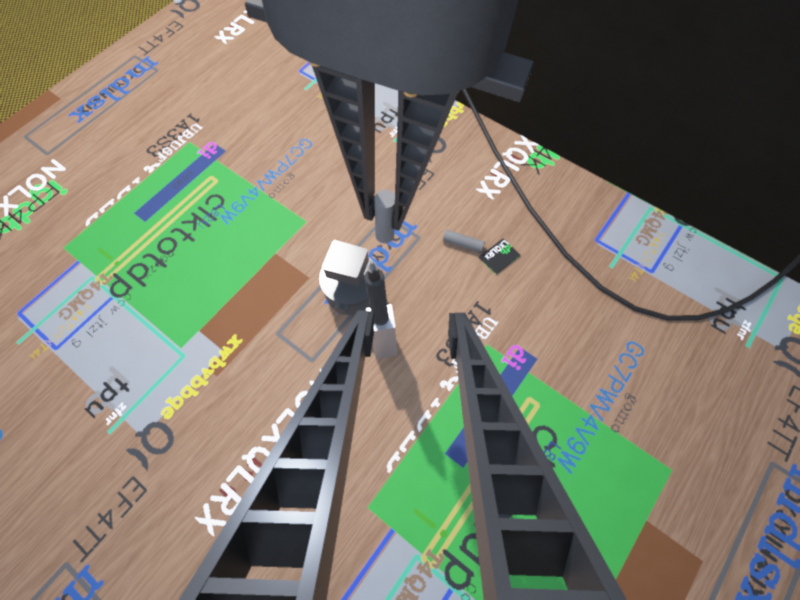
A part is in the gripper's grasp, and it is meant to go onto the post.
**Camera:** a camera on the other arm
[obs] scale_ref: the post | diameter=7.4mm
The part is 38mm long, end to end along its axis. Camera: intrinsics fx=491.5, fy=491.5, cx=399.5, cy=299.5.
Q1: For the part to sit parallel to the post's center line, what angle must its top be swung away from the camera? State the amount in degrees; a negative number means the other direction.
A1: 2
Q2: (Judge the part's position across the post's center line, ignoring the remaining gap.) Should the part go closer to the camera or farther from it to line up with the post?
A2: Closer
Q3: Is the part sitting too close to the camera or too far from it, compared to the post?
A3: Too far
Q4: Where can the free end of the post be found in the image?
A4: (371, 262)
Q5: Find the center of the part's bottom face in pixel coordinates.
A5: (384, 235)
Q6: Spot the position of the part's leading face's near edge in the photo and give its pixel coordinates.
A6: (385, 243)
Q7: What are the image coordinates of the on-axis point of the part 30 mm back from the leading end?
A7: (385, 207)
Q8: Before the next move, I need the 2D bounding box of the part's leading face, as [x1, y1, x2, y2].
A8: [375, 227, 394, 243]
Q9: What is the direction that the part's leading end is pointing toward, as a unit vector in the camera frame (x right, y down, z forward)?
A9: [-0.04, 0.39, 0.92]
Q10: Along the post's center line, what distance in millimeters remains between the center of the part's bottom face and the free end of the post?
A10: 0.9 mm
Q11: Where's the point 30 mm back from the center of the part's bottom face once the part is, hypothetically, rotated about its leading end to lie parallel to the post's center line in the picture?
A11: (381, 206)
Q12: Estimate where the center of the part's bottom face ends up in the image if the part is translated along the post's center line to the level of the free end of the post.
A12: (384, 236)
